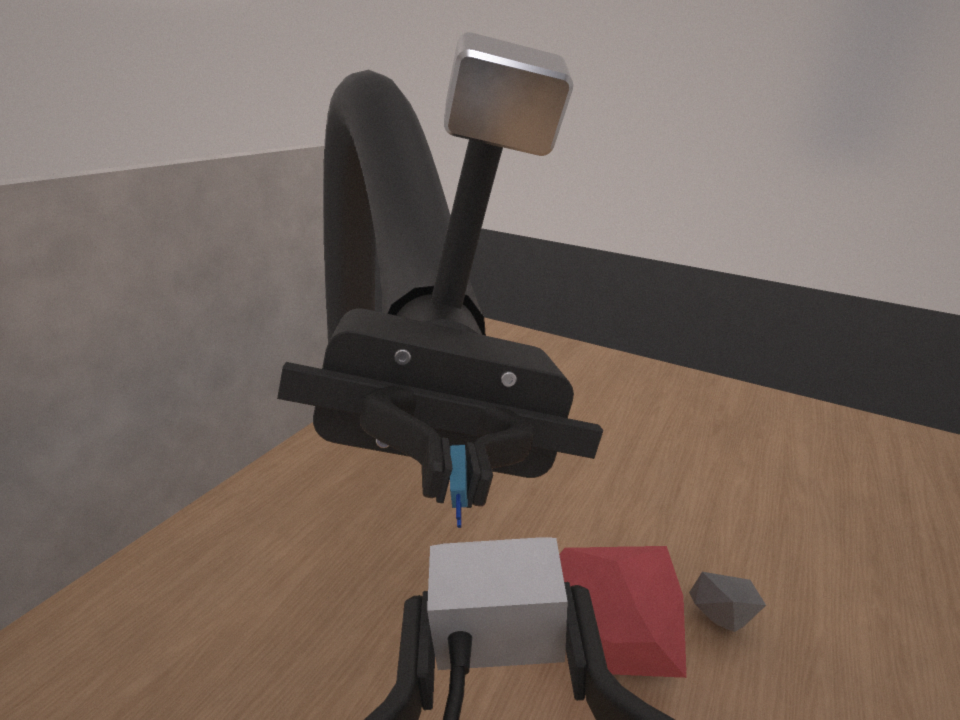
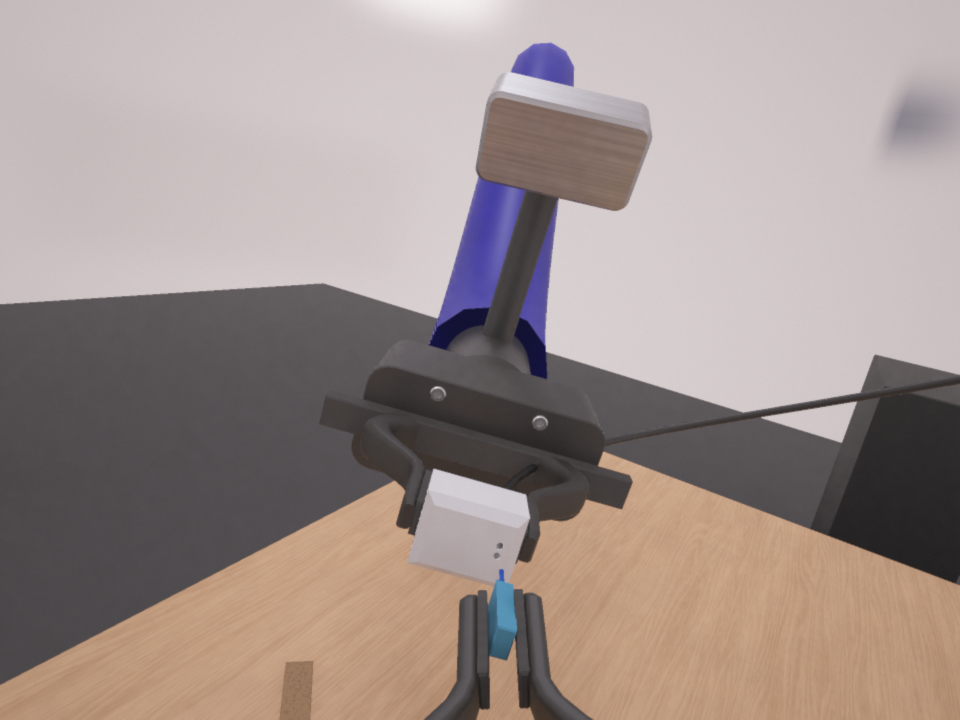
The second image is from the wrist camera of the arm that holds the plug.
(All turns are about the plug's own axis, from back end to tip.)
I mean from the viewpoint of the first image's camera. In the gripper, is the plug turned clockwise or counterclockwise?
counterclockwise
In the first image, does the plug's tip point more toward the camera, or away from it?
toward
